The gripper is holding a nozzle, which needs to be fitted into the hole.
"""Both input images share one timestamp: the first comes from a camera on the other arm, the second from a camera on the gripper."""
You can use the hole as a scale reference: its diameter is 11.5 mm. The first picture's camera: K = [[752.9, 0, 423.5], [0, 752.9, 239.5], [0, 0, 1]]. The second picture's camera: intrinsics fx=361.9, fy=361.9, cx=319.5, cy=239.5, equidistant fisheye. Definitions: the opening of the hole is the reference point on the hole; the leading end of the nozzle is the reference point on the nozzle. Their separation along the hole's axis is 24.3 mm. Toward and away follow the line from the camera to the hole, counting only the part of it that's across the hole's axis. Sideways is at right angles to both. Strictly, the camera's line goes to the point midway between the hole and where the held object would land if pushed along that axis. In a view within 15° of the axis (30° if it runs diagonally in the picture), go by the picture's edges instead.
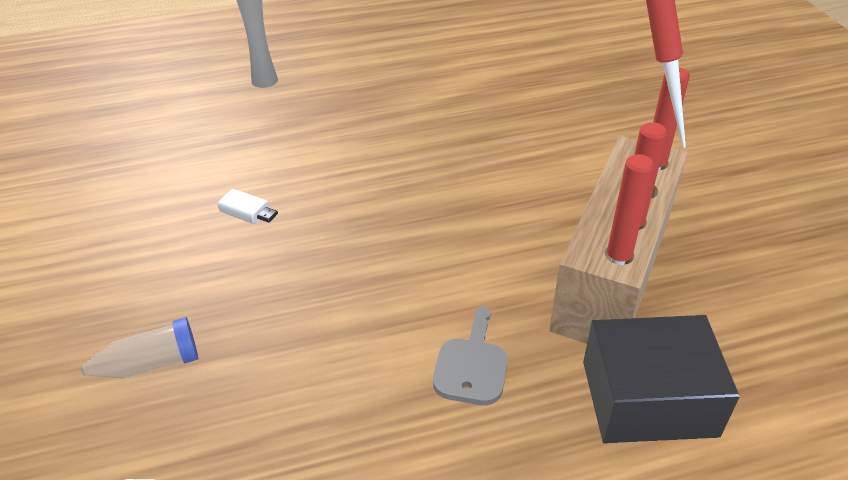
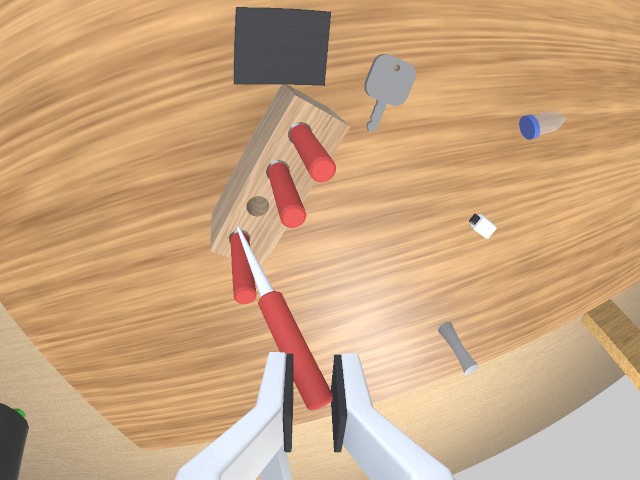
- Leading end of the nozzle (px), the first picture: (684, 147)
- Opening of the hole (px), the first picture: (644, 190)
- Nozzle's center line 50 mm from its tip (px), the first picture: (664, 24)
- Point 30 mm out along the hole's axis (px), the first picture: (658, 132)
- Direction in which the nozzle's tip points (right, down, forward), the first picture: [0.29, 0.86, 0.42]
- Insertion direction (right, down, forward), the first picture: [0.02, 0.72, 0.69]
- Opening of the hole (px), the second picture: (257, 206)
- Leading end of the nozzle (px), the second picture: (238, 227)
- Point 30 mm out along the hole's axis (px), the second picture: (263, 239)
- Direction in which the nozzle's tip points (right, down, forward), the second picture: [-0.44, -0.74, 0.51]
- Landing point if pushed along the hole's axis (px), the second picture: (236, 202)
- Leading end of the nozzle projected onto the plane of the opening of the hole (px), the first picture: (671, 193)
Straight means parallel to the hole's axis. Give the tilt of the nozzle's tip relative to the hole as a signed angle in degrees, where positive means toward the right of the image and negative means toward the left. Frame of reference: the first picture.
+21°
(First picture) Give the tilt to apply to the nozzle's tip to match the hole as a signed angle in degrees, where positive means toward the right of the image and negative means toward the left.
-21°
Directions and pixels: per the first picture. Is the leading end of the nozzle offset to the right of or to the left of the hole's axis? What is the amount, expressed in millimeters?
Right, 11 mm
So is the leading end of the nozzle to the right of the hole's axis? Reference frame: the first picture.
Yes
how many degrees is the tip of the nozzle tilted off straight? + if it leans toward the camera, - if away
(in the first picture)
+11°
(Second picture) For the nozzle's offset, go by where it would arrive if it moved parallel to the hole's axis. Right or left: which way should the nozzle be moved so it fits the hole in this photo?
right
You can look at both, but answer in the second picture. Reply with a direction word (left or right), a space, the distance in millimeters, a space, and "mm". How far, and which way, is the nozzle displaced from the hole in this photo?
left 10 mm
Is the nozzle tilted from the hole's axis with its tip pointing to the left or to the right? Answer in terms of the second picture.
Left
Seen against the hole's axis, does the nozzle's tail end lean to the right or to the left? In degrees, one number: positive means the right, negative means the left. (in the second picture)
+14
